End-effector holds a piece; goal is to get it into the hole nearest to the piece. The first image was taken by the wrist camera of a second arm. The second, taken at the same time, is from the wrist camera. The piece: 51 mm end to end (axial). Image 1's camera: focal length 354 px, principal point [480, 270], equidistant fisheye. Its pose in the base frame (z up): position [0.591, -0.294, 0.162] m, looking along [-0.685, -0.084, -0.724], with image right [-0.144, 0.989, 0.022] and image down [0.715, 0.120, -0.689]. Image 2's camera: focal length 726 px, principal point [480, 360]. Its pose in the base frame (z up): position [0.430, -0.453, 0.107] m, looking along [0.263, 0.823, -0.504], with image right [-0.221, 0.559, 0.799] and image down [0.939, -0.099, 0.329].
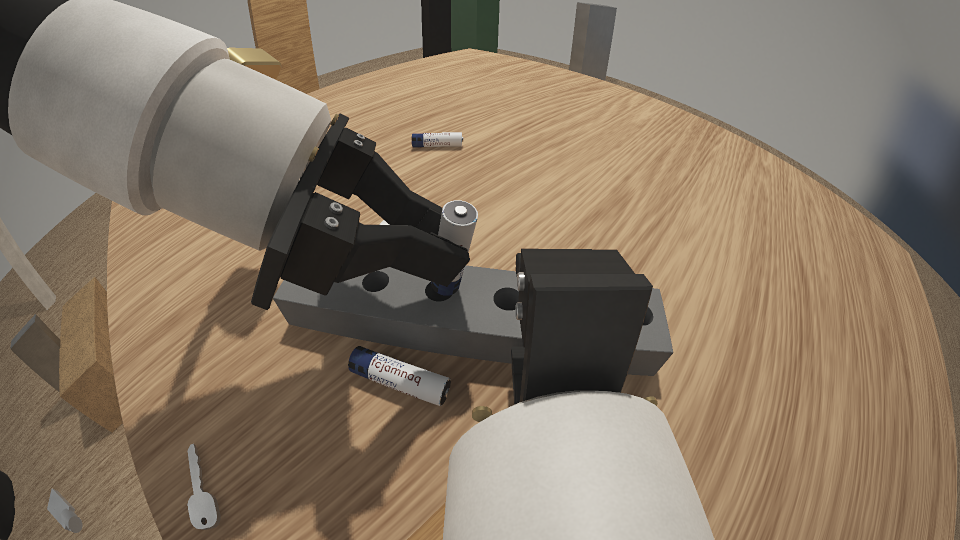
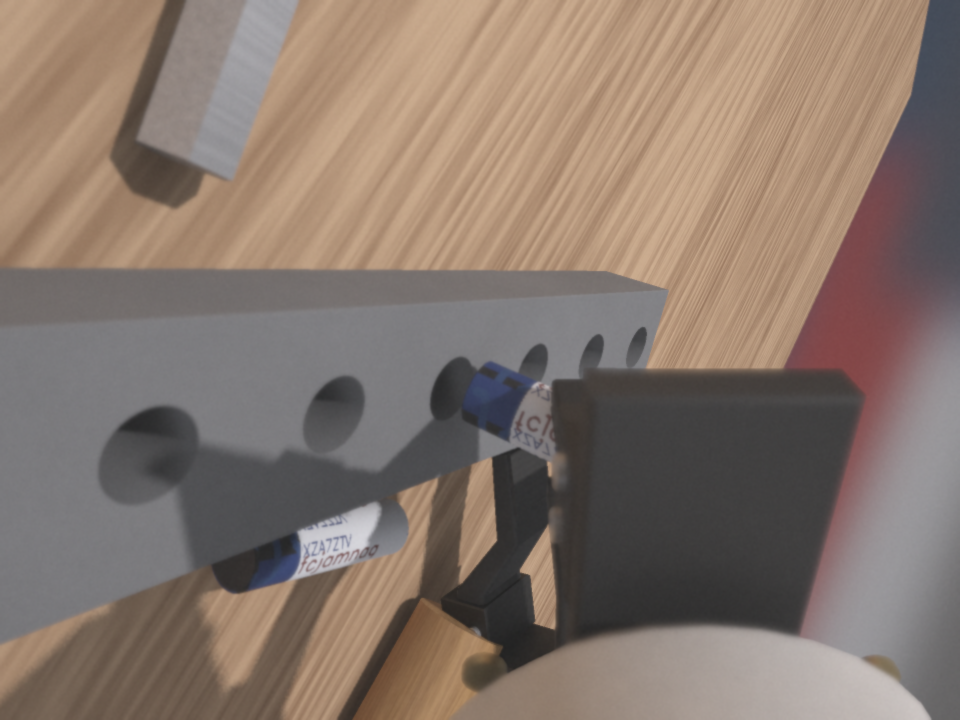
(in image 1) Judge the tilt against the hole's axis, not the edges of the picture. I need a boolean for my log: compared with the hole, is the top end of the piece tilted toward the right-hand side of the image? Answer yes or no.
yes

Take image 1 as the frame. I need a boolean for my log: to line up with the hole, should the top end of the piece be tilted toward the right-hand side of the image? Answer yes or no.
no

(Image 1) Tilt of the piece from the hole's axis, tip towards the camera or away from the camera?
away

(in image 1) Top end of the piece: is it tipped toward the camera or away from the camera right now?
toward

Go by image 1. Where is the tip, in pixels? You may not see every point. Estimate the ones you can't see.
[445, 283]

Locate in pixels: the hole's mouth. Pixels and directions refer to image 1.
[439, 290]

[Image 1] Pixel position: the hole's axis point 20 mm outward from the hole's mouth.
[436, 262]

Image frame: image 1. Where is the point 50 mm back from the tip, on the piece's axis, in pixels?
[460, 212]

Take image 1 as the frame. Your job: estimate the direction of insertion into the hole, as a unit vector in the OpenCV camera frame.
[-0.02, 0.69, 0.72]

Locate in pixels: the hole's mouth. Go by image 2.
[451, 388]

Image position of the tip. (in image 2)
[477, 390]

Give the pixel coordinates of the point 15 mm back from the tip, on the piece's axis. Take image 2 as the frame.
[538, 419]

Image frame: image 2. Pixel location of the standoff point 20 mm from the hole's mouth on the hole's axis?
[528, 423]

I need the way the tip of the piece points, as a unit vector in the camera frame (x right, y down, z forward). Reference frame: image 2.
[-0.87, -0.39, 0.32]

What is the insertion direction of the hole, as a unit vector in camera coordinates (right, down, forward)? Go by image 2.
[-0.80, -0.33, 0.50]

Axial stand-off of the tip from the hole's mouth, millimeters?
4.4 mm

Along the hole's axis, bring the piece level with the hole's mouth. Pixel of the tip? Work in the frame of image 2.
[461, 383]

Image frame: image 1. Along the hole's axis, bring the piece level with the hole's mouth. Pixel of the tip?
[445, 289]
